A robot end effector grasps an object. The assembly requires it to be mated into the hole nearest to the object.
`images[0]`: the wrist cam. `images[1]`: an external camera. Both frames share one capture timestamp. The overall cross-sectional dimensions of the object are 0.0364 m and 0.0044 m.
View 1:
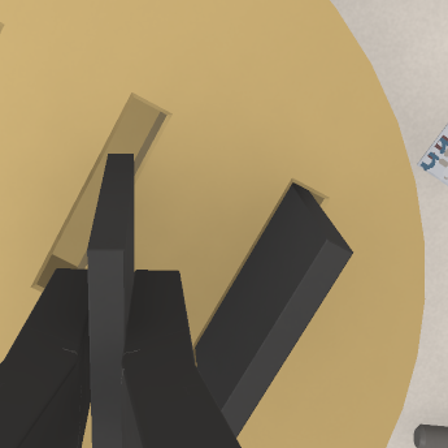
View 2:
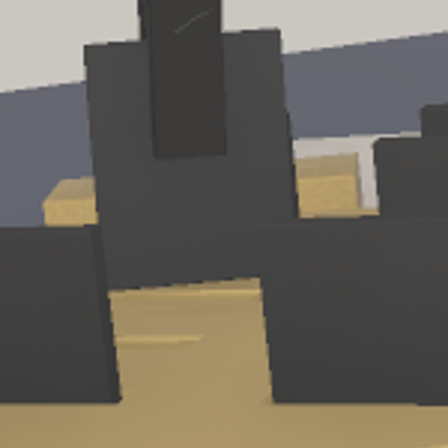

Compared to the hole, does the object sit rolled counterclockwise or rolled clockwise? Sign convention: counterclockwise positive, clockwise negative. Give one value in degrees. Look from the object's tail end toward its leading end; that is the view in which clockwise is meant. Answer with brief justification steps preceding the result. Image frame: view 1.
Across its leading end, its midline runs from (109, 252) to (134, 252)
Matched to the hole, that would run from (110, 247) to (133, 258)
So it's rolled about 28° counterclockwise
=> +28
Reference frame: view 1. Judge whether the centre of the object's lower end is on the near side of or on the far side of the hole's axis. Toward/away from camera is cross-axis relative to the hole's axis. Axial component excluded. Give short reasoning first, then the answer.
View 1: leading end at (122, 252), hole at (99, 203)
View 2: leading end at (199, 281), hole at (155, 296)
Let g be the gap along the axis, d the offset away from view 1's camera, and s the offset to the right in view 1
s ≈ 5.6 mm
In view 1 it looks 7.5 mm out along the axis: 0.27 g + 0.96 d - 0.07 s = 7.5
In view 2 it looks 1.9 mm out along the axis: 0.97 g - 0.03 d + 0.23 s = 1.9
Solving: g = 0.9 mm, d = 8.0 mm
=> Far side
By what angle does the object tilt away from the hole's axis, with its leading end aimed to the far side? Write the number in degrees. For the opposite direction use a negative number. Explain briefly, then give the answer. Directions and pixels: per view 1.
If it were straight, the object would be seen about 19° from end-on
It's seen about 21° from end-on
Its tail end leans 21 - 19 = 2° to the far side, so its leading end points to the near side
=> -2
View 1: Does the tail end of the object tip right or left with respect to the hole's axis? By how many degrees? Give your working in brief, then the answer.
Leading end at (122, 252)
30 mm back along its center line: (114, 328)
If it were straight, that would be at (112, 320)
The difference has a component of 3.1 px right
At about 7.01 px/mm, that's 3.1 / 7.01 = 0.4 mm
Its tail end leans asin(0.4 / 30) = 1° that way, so its leading end points left
=> 1° right
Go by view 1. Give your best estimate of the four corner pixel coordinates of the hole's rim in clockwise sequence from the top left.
(133, 97), (167, 115), (67, 301), (35, 285)
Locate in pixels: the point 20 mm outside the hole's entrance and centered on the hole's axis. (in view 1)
(90, 237)
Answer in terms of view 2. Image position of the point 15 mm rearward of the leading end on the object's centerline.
(193, 203)
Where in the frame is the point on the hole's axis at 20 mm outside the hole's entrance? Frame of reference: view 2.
(143, 192)
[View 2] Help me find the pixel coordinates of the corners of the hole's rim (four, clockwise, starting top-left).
(55, 302), (69, 293), (258, 290), (246, 299)
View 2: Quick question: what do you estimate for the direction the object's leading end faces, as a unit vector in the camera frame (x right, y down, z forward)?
[0.08, 0.98, 0.19]
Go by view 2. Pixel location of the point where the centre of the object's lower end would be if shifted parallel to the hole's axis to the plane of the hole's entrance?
(199, 285)
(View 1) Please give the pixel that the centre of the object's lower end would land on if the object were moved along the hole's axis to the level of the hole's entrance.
(122, 251)
